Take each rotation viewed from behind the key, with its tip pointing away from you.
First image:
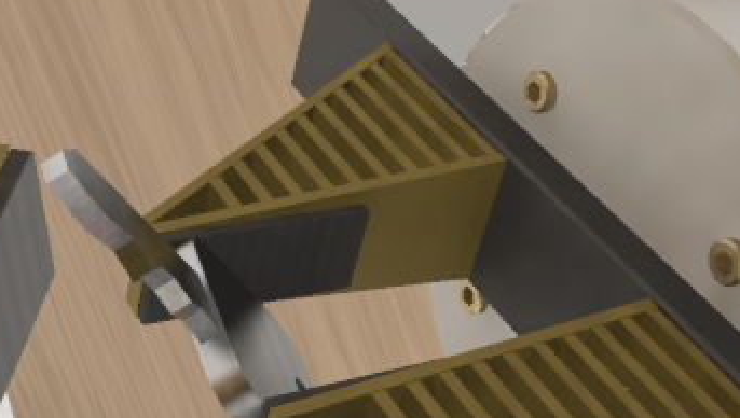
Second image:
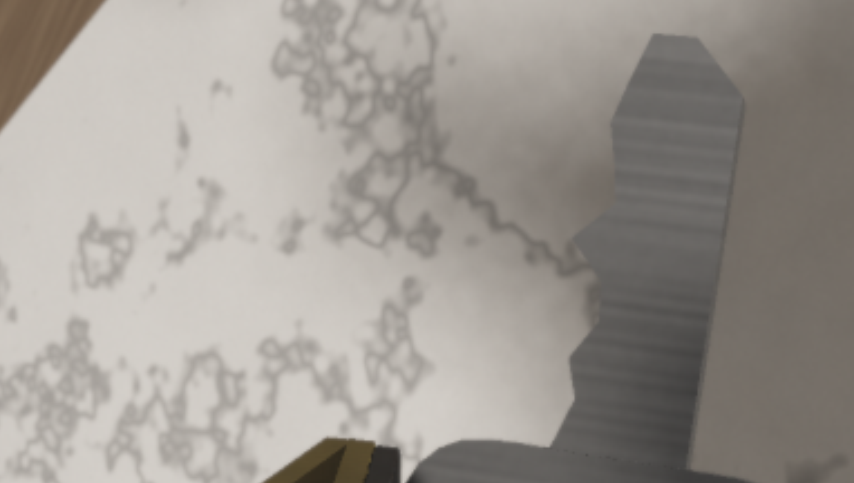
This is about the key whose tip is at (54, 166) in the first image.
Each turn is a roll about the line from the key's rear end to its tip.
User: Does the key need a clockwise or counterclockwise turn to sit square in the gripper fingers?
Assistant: clockwise
